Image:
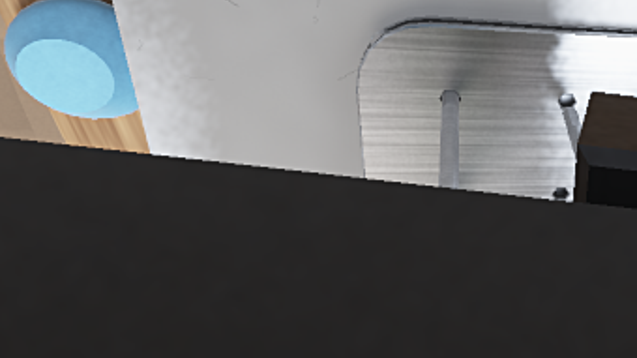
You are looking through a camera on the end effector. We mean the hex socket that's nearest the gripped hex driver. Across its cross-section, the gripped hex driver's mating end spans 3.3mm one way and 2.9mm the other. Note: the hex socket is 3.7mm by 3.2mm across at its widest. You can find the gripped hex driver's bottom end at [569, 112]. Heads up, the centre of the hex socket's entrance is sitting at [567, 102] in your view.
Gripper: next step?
It's lined up and straight, so slide it straight in.
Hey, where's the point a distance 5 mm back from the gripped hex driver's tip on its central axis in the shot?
[572, 122]
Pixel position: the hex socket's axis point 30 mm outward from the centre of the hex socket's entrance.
[588, 167]
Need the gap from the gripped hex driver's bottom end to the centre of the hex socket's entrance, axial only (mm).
5.5 mm
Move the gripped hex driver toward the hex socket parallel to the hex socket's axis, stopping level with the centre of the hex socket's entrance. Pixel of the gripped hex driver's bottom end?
[566, 102]
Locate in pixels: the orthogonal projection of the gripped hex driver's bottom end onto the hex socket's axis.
[570, 112]
